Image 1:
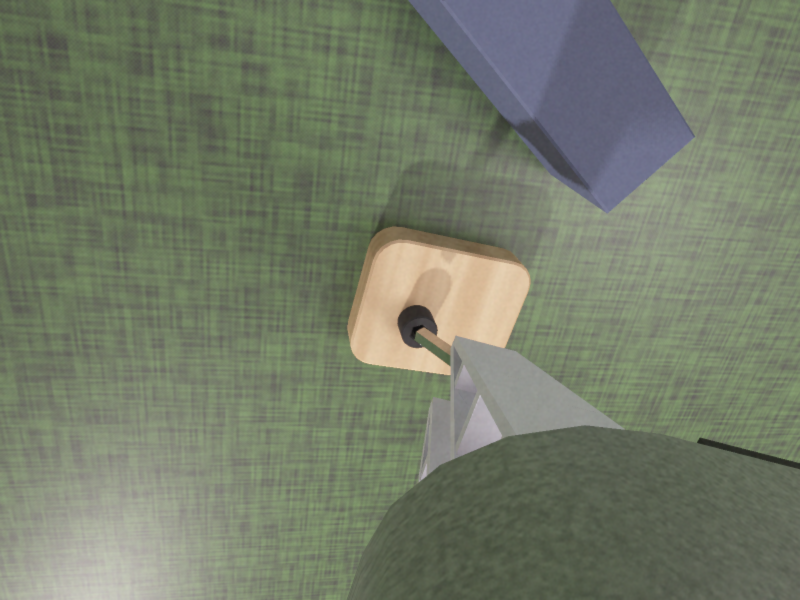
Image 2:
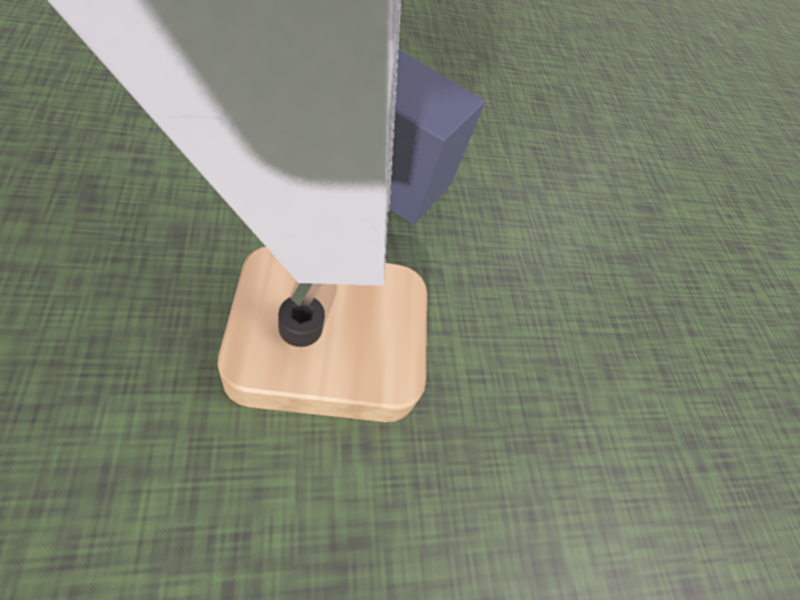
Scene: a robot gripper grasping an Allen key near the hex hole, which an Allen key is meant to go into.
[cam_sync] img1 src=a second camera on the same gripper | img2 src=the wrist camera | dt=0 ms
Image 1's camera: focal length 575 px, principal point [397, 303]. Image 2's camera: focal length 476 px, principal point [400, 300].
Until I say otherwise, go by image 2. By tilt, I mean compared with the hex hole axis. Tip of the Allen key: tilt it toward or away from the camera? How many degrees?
Away, 10°
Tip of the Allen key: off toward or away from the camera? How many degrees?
Toward, 10°
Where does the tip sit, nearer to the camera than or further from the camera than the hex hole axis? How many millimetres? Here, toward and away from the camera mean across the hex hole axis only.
Further, 1.5 mm
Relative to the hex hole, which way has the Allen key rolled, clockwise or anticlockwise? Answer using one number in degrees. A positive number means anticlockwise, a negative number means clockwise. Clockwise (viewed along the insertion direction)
0
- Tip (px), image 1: [421, 335]
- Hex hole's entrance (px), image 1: [419, 333]
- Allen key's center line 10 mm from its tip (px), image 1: [441, 349]
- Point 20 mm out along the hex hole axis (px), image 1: [435, 373]
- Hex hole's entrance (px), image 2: [301, 312]
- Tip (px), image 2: [300, 298]
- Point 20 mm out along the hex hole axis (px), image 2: [305, 262]
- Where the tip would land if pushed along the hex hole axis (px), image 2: [299, 307]
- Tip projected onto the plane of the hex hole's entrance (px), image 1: [418, 328]
